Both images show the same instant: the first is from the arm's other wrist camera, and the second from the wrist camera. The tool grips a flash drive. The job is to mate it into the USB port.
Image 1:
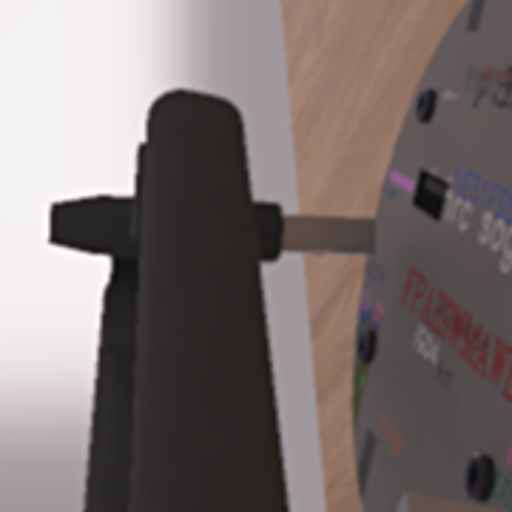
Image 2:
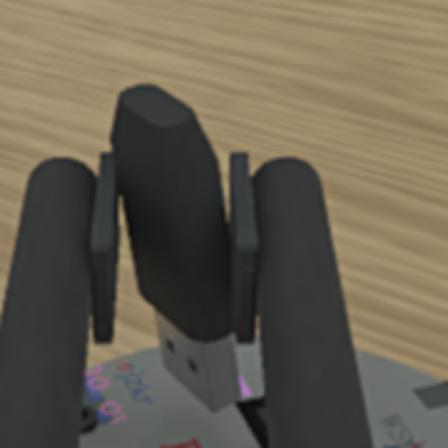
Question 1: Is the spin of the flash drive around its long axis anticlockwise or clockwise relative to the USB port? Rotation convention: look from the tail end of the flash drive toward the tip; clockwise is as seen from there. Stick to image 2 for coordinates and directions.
anticlockwise

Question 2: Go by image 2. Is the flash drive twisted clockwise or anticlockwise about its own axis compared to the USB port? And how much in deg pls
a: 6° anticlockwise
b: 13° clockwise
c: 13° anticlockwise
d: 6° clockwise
c

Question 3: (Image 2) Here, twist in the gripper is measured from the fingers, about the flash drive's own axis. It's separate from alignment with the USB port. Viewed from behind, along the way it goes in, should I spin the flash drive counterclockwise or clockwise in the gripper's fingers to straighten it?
clockwise

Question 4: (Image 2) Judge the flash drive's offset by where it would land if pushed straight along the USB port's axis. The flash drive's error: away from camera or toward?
Away from the camera.

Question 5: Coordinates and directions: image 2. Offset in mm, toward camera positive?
-0.8 mm

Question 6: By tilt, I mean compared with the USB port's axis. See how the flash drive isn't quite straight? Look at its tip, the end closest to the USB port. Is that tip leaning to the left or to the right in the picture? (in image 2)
Right

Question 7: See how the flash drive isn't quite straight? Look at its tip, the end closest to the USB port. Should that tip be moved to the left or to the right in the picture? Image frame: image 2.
Left

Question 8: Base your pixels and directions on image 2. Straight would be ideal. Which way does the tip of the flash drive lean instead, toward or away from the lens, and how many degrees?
Away from the lens, 3°

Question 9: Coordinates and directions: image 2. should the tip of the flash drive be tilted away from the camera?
no

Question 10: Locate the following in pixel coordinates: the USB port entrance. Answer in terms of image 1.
(429, 194)

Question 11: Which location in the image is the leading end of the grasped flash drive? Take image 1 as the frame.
(364, 237)

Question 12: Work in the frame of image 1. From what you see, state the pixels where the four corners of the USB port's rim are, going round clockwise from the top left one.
(420, 167), (449, 182), (439, 223), (411, 204)

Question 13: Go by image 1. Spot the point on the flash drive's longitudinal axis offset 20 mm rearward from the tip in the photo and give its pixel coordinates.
(209, 230)

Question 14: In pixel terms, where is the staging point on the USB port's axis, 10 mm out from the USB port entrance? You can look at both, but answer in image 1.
(353, 178)

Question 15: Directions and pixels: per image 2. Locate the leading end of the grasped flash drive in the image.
(202, 383)

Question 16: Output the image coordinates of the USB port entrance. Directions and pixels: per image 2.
(269, 427)

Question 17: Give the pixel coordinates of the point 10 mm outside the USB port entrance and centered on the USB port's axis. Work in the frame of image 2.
(272, 363)

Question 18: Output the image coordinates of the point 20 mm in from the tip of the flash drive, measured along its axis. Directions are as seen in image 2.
(180, 253)

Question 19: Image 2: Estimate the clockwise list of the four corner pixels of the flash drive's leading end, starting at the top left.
(163, 368), (192, 353), (243, 399), (213, 415)

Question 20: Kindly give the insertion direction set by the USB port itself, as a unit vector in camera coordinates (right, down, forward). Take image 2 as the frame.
[-0.01, 0.89, 0.45]

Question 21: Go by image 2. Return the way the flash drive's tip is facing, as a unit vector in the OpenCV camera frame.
[0.14, 0.86, 0.48]

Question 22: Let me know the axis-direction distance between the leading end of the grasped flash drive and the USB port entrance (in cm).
0.58

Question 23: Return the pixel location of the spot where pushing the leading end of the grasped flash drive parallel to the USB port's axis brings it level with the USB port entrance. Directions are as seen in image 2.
(201, 420)

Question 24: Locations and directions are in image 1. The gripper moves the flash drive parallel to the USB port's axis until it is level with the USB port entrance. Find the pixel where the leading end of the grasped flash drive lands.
(406, 246)

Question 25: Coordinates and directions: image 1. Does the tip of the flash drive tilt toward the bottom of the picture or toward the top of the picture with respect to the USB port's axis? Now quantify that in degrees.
9° up

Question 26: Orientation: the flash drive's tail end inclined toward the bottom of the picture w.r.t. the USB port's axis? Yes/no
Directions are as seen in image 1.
yes
